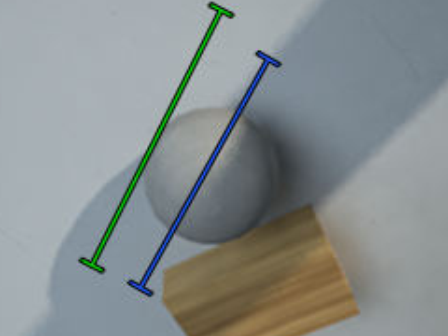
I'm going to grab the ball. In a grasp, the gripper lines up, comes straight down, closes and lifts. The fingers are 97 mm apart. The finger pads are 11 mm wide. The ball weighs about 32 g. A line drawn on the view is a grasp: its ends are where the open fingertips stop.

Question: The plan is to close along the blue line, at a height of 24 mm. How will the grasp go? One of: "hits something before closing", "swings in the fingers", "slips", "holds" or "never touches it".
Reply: holds
